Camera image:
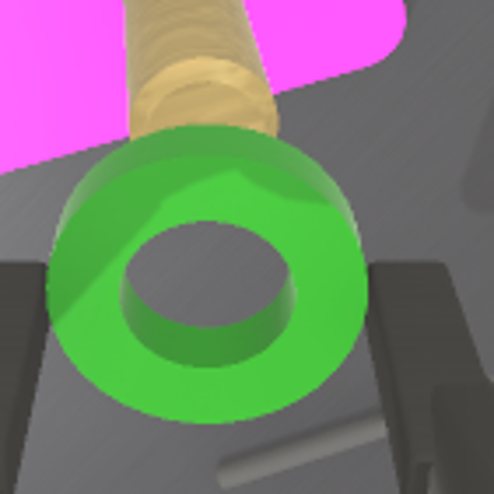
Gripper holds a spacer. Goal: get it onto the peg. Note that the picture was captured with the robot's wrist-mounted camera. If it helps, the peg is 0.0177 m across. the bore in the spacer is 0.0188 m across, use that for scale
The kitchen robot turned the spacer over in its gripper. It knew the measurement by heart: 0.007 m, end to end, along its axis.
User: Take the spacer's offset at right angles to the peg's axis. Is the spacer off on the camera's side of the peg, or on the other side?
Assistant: the other side

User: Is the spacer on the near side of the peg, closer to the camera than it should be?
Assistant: No

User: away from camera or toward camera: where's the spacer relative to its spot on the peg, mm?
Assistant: away from camera, 10.7 mm

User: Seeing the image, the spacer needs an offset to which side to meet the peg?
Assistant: The right

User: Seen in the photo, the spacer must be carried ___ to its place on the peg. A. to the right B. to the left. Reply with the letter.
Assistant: A

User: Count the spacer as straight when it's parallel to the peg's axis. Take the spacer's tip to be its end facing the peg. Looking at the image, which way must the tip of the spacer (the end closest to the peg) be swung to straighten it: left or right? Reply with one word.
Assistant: left

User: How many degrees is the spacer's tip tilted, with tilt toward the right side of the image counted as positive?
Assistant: 5°

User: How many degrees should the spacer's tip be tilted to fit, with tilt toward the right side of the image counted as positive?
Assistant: -5°
